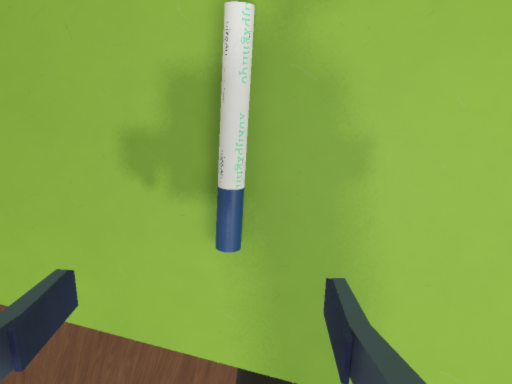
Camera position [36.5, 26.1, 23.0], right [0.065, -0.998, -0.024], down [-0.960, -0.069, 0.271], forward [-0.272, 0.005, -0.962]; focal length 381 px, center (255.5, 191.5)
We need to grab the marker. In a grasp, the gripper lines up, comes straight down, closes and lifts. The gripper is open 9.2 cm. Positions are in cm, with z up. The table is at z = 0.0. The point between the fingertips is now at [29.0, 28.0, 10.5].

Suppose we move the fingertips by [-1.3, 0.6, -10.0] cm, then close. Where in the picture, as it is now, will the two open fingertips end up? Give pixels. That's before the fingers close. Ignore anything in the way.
[144, 224] and [289, 228]

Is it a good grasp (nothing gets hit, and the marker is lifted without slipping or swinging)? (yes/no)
yes

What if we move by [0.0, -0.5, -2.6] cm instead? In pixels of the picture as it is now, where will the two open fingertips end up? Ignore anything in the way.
[117, 257] and [327, 264]

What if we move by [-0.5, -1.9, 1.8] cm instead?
[109, 334] and [390, 344]

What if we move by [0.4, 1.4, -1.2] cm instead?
[56, 260] and [286, 267]
